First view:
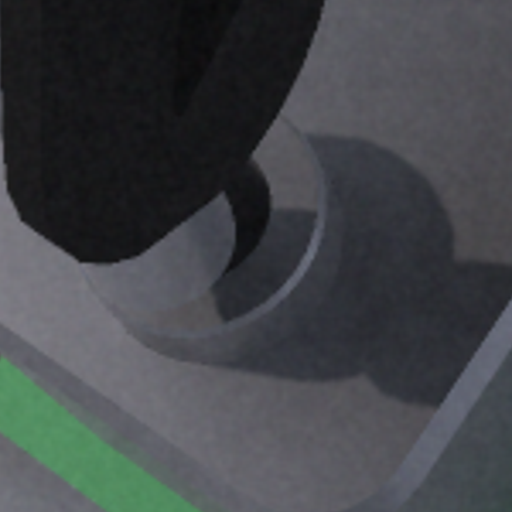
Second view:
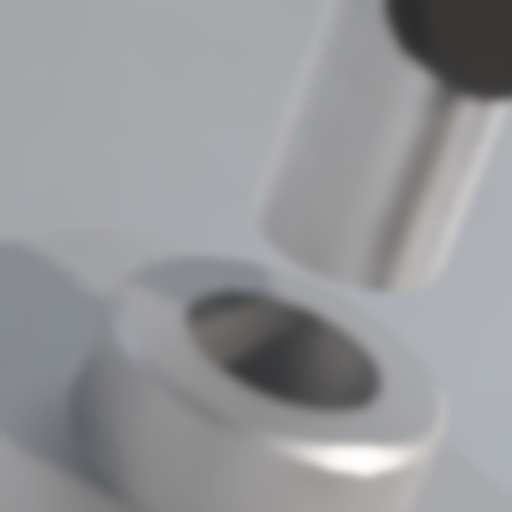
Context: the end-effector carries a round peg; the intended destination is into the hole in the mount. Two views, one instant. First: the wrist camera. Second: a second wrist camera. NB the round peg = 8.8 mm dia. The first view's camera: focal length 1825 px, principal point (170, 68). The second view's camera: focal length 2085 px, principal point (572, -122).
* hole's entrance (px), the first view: (195, 209)
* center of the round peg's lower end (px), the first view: (158, 238)
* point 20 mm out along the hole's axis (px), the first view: (89, 60)
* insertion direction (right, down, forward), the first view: [0.27, 0.43, 0.86]
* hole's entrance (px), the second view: (284, 349)
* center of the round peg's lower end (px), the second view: (347, 235)
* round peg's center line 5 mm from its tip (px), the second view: (384, 139)
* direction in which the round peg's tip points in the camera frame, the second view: [-0.35, 0.89, 0.28]
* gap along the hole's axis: 4.5 mm
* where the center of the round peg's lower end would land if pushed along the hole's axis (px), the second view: (309, 320)
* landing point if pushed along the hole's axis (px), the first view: (180, 266)
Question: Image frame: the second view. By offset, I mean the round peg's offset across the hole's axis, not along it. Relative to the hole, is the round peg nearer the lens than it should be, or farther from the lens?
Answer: Farther
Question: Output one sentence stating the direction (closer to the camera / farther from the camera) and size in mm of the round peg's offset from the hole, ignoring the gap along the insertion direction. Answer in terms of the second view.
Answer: The round peg is 3.6 mm farther from the camera.
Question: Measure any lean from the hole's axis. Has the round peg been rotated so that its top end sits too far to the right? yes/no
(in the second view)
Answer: no
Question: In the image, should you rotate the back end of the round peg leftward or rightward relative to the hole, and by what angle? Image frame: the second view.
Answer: Rightward, 3°
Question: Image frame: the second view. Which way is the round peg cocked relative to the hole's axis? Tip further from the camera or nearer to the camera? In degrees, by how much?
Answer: further, 5°
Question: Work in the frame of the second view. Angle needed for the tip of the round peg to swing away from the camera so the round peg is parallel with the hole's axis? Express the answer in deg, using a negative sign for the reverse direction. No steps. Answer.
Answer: -5
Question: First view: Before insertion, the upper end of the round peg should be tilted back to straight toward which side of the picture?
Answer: Left
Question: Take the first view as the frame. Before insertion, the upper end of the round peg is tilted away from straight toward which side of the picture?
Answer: Right
